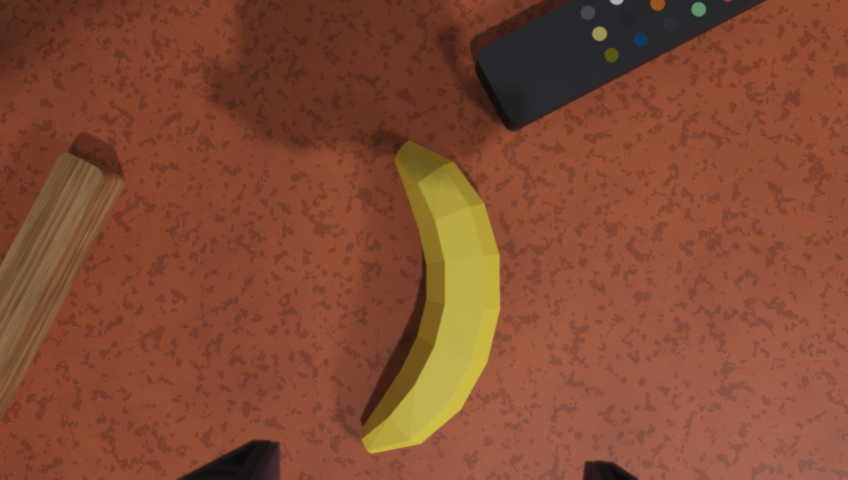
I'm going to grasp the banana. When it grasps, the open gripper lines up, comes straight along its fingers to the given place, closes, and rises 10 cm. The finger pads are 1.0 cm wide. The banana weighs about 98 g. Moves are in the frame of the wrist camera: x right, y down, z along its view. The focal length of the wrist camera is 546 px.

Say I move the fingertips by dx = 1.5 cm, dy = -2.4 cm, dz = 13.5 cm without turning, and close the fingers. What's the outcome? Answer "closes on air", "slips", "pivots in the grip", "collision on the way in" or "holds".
holds

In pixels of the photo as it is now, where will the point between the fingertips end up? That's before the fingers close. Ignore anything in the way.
[458, 302]

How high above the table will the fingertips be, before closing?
1.3 cm

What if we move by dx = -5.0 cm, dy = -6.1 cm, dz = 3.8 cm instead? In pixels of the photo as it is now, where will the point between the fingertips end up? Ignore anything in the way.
[265, 220]

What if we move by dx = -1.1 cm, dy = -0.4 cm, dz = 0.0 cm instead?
[385, 450]

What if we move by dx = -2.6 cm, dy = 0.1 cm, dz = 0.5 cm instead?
[323, 464]
